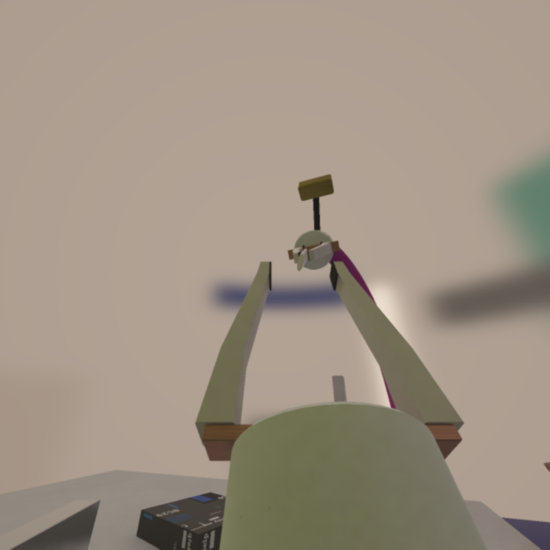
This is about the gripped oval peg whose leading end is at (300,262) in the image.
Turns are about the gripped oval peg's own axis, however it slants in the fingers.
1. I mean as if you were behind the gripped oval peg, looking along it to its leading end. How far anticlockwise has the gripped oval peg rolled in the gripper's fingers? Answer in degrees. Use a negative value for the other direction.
+22
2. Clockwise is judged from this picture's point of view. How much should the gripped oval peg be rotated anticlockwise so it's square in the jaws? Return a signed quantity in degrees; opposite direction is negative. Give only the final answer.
+22
